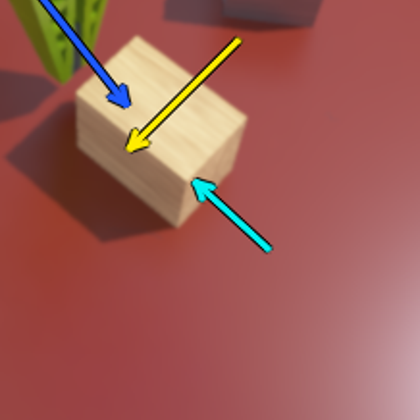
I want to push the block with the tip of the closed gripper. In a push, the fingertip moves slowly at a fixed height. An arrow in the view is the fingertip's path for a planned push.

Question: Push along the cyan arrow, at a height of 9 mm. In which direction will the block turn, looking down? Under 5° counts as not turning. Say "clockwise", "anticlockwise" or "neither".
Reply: neither
